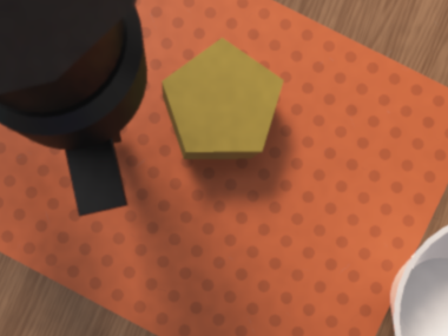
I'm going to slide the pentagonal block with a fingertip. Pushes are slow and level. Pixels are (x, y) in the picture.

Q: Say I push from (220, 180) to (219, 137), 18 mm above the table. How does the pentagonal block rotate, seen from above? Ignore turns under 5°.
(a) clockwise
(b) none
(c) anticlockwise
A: b
